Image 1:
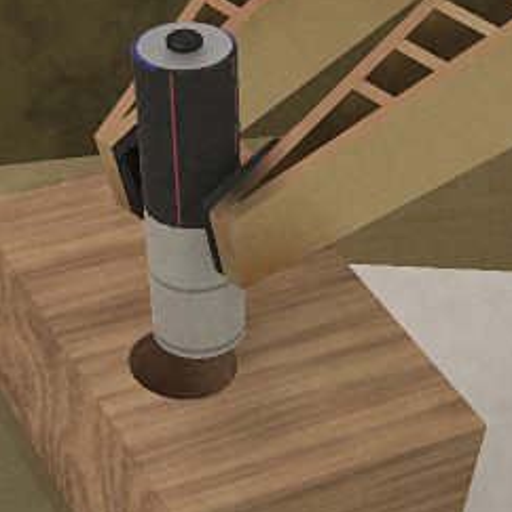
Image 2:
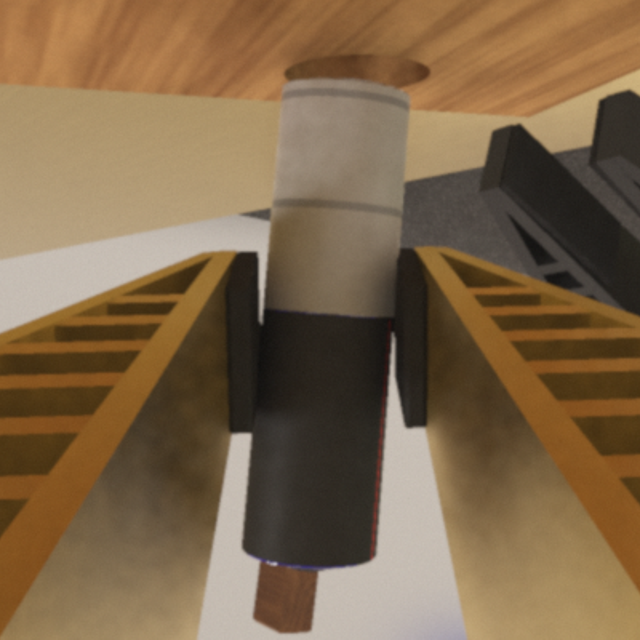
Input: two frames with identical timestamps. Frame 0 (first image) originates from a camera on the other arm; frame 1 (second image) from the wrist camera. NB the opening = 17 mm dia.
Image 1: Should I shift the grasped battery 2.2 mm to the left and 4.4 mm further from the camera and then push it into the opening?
Not yet. That move goes the wrong way. Tilt the grasped battery's tail end 5.9 deg to the right, pivoting on its leading end. Move the grasped battery 2.2 mm to the left and 4.4 mm nearer to the camera. Then push it straight in.
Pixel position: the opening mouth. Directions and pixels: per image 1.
(183, 362)
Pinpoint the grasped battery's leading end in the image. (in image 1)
(199, 330)
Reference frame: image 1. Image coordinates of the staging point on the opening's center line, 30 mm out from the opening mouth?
(194, 208)
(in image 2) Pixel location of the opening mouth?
(357, 74)
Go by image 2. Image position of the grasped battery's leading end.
(346, 90)
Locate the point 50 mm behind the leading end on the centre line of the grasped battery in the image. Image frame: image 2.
(308, 553)
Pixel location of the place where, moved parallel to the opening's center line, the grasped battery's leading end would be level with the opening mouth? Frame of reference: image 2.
(346, 63)
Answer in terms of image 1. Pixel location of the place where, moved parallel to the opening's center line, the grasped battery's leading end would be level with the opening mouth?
(198, 344)
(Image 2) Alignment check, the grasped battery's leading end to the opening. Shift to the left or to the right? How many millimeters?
Right, 1.2 mm
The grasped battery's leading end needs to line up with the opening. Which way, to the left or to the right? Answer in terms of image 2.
Right
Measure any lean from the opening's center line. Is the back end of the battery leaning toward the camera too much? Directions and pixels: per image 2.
No
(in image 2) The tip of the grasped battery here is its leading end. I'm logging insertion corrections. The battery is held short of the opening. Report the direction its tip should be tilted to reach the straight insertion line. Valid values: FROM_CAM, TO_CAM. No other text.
FROM_CAM
